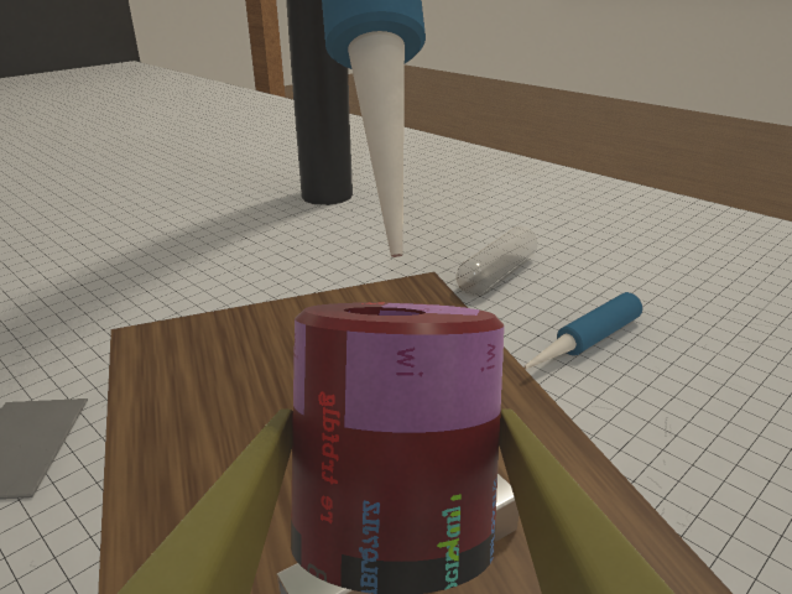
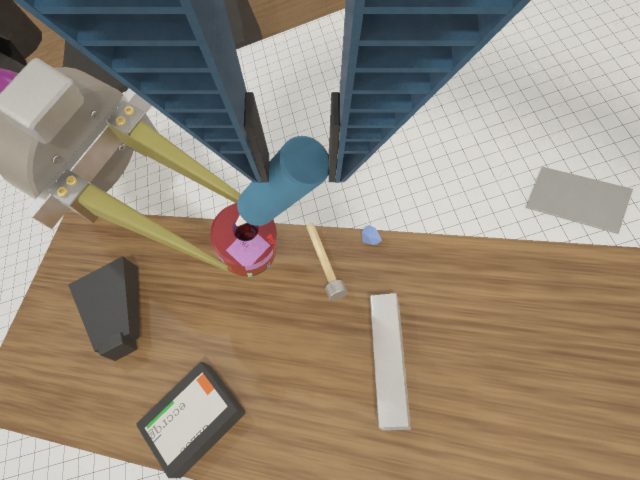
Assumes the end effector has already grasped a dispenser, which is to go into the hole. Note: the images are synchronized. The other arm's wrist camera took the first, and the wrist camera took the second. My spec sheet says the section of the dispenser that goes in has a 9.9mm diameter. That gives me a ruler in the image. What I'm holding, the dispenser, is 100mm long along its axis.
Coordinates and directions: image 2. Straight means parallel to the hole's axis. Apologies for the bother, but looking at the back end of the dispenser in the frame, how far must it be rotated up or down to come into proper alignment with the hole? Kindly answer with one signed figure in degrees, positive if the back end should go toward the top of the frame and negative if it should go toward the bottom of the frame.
+1.6°
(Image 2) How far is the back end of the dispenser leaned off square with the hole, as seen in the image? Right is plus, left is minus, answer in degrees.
16.8°
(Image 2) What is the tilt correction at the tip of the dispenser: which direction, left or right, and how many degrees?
Right, 16.8°
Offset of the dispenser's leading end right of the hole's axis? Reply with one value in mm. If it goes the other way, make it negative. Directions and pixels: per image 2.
-3
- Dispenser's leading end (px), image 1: [396, 255]
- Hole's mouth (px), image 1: [384, 311]
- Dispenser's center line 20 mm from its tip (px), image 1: [385, 141]
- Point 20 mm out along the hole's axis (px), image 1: [388, 192]
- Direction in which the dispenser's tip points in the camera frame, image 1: [0.10, 0.98, -0.19]
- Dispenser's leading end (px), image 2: [237, 224]
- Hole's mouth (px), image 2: [245, 228]
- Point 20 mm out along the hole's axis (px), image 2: [243, 218]
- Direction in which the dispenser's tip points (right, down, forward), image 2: [-0.38, 0.18, 0.91]
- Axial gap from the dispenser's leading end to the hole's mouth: 9 mm
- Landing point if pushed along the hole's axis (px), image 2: [238, 228]
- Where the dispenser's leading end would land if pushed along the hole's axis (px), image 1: [395, 313]
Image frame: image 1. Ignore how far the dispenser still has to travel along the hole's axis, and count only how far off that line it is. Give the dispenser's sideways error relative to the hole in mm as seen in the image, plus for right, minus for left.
+2 mm
